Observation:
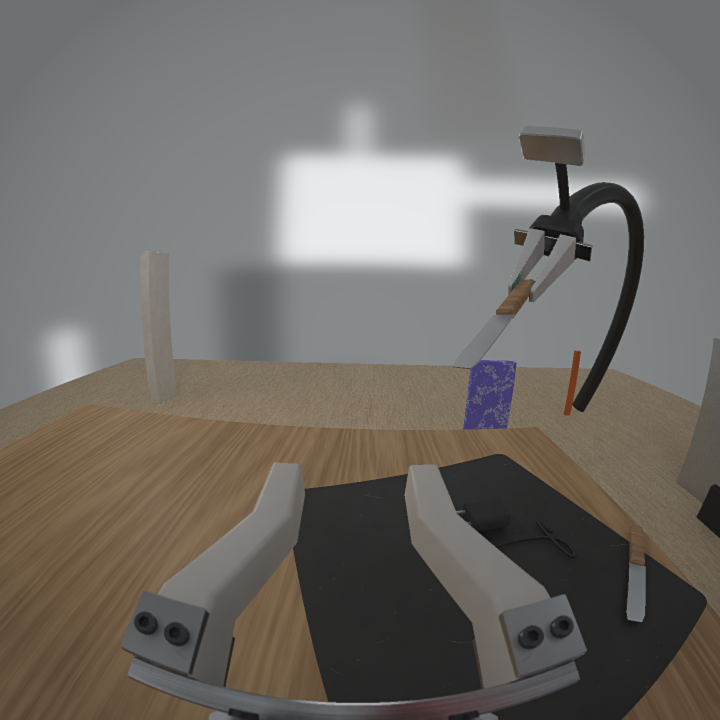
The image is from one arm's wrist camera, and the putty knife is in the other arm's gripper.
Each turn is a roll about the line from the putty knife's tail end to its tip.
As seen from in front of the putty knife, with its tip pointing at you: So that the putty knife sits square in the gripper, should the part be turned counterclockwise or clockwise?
clockwise

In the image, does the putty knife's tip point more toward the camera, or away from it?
toward
